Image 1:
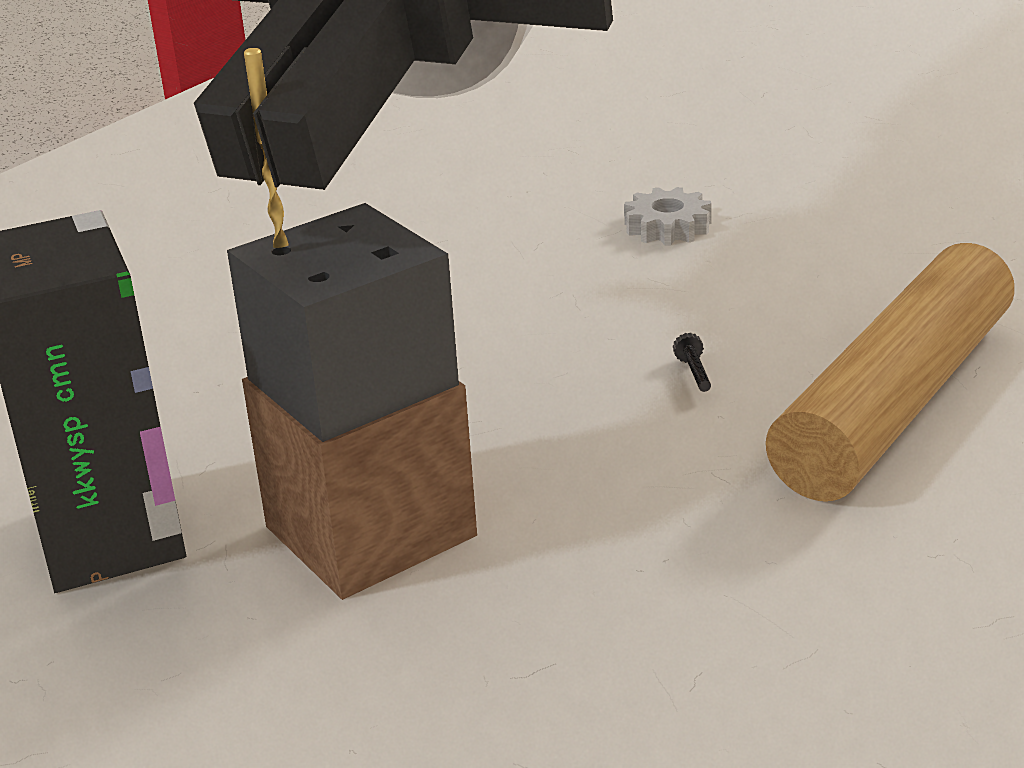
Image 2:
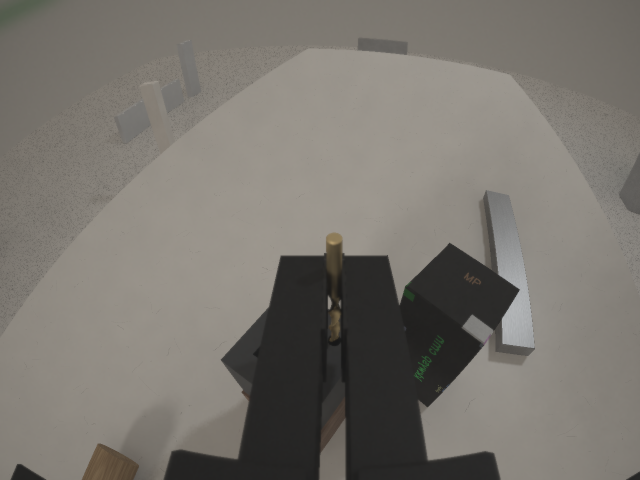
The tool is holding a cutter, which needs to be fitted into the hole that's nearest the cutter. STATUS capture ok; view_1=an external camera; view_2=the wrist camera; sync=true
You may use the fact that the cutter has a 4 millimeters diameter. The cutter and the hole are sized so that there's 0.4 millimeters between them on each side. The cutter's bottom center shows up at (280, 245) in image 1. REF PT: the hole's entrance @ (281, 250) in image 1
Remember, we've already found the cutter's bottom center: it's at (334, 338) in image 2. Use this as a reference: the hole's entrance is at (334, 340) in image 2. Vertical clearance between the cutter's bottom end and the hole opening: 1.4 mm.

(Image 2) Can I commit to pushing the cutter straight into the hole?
Yes. It's lined up and straight, so slide it straight in.
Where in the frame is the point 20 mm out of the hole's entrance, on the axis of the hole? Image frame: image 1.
(270, 177)
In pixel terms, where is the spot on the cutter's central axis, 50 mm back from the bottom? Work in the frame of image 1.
(252, 54)
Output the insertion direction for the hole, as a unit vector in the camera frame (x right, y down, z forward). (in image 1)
[0.05, 0.85, 0.53]
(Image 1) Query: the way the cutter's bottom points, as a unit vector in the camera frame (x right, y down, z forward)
[0.05, 0.85, 0.53]
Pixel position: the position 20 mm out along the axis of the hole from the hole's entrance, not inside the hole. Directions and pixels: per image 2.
(334, 311)
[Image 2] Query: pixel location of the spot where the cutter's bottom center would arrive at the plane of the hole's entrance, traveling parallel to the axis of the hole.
(334, 339)
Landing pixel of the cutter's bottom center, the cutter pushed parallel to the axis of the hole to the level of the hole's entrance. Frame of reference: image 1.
(281, 250)
